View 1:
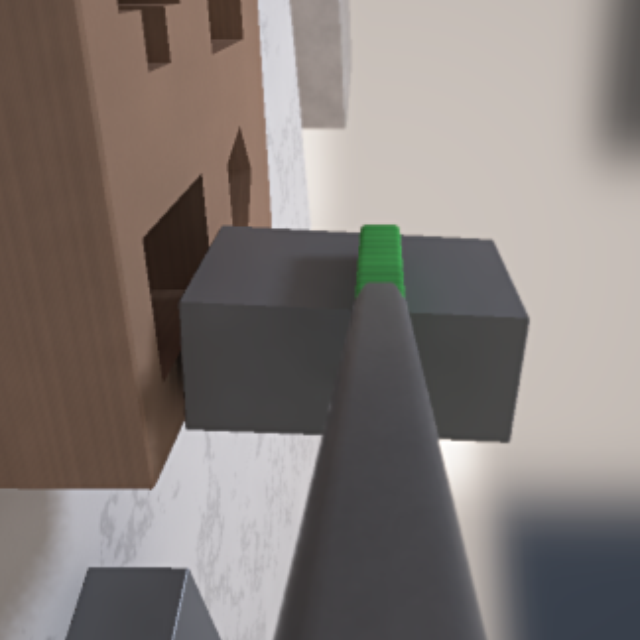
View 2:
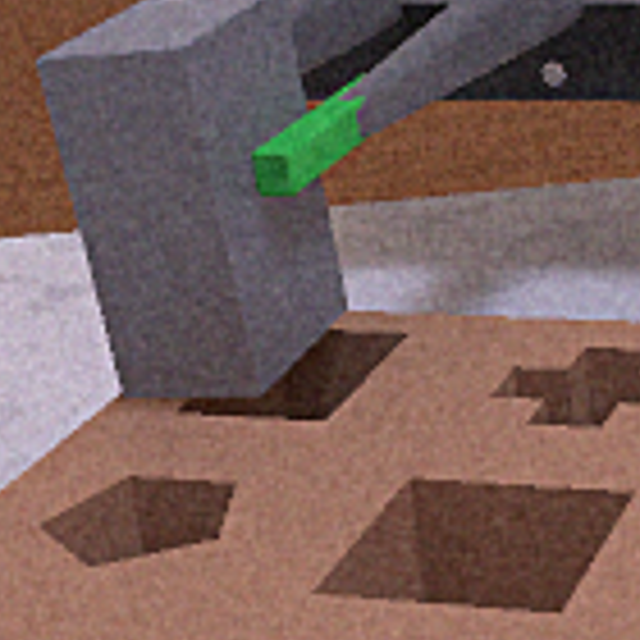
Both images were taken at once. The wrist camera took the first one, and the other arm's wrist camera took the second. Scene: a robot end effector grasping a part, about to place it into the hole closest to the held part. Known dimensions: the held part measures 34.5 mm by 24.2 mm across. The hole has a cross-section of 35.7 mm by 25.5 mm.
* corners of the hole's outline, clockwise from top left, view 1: [201, 172], [213, 289], [162, 383], [142, 238]
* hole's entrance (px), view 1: [184, 268]
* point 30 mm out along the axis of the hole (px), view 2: [271, 195]
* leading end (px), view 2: [239, 352]
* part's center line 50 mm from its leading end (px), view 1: [472, 331]
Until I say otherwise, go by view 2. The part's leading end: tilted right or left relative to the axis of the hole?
right
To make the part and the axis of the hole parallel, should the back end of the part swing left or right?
right
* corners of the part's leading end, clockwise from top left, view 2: [123, 399], [221, 312], [349, 309], [261, 397]
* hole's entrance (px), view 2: [297, 371]
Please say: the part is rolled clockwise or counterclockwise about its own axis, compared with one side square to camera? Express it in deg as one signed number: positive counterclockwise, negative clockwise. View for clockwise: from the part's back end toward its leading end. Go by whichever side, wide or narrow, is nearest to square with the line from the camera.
-30.8
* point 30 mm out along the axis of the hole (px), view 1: [350, 269]
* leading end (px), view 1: [204, 318]
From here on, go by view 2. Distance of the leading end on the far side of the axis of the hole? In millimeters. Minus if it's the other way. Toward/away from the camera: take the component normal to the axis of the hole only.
5
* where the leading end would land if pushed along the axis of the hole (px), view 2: [242, 368]
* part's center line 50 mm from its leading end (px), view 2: [170, 56]
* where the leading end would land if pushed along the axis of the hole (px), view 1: [189, 318]
